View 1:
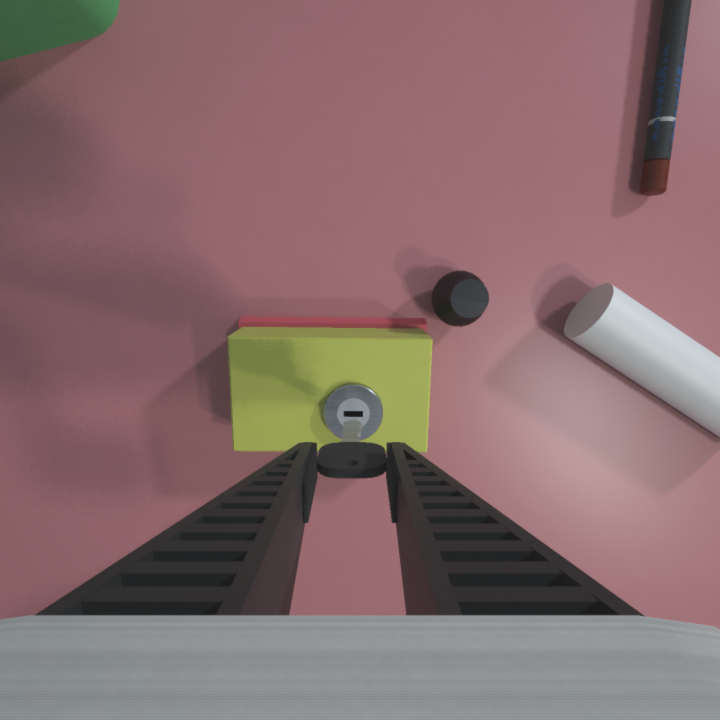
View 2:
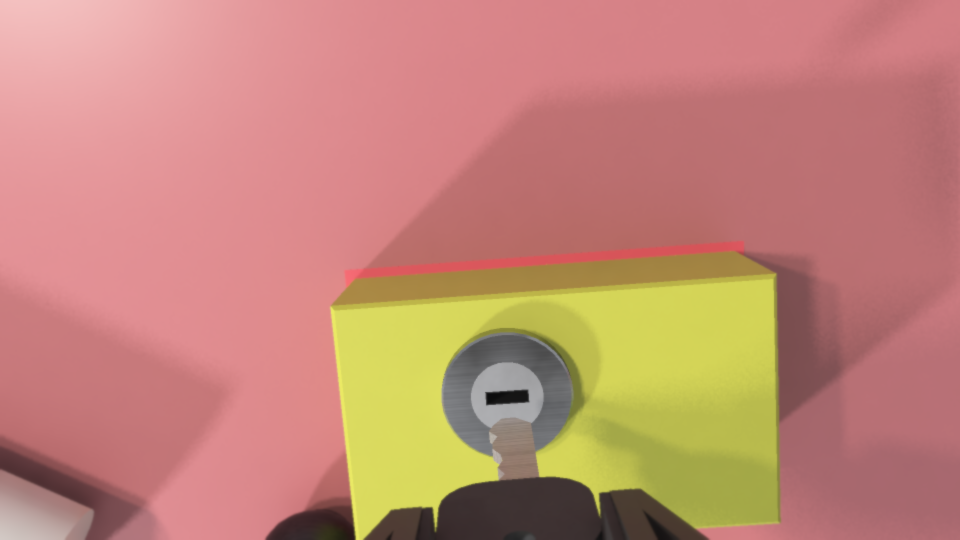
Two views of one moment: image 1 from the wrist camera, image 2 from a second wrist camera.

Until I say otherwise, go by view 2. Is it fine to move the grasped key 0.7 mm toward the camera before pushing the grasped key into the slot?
Yes. It's already straight, so go ahead.
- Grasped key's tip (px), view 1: [353, 422]
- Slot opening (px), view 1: [353, 413]
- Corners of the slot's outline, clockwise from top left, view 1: [343, 410], [363, 410], [363, 416], [343, 416]
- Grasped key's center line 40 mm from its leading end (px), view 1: [351, 465]
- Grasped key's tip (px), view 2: [508, 423]
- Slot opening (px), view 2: [507, 397]
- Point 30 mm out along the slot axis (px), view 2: [510, 461]
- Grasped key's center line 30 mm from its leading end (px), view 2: [516, 505]
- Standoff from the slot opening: 11.8 mm
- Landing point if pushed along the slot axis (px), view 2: [507, 400]
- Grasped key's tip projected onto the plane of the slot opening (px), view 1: [353, 412]
